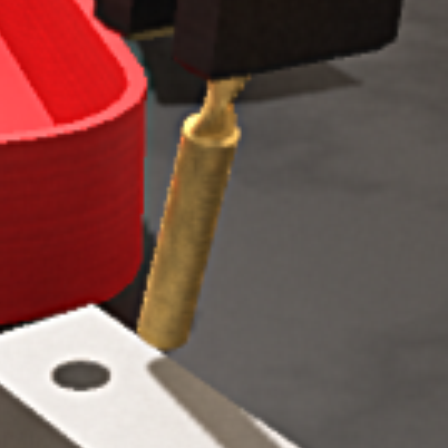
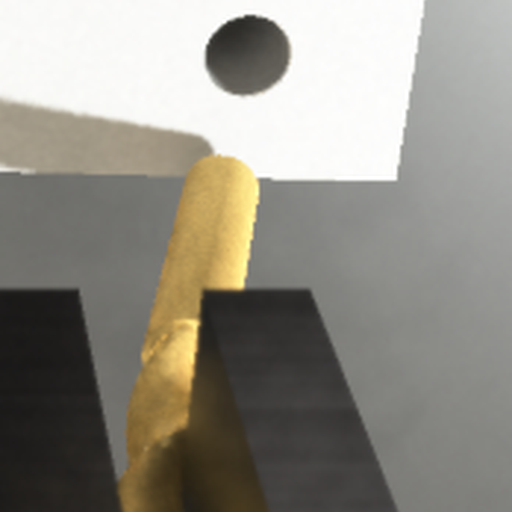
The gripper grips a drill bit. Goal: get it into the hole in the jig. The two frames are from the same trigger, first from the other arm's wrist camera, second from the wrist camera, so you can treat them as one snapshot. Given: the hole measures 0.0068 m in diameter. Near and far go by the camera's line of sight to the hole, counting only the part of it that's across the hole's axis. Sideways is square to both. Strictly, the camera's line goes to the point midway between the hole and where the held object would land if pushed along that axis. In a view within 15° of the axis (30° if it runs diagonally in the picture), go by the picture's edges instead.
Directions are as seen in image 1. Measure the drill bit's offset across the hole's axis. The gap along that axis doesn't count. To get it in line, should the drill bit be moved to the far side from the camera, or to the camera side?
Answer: To the camera side, 4.6 mm.
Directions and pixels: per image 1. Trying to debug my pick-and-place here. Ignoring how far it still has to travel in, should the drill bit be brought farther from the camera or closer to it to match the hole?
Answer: Closer
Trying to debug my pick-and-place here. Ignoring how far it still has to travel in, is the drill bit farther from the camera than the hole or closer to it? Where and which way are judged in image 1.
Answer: Farther
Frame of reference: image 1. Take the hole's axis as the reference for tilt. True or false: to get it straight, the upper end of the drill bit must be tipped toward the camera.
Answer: False
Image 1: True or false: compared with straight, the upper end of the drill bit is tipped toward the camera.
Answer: True
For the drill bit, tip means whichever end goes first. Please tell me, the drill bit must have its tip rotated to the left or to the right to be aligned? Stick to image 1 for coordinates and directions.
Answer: To the right.
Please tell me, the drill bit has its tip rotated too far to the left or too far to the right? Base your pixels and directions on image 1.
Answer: Too far to the left.
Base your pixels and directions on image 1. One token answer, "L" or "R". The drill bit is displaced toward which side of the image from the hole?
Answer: R
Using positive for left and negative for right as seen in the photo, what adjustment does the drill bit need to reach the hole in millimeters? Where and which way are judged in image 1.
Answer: +9.1 mm
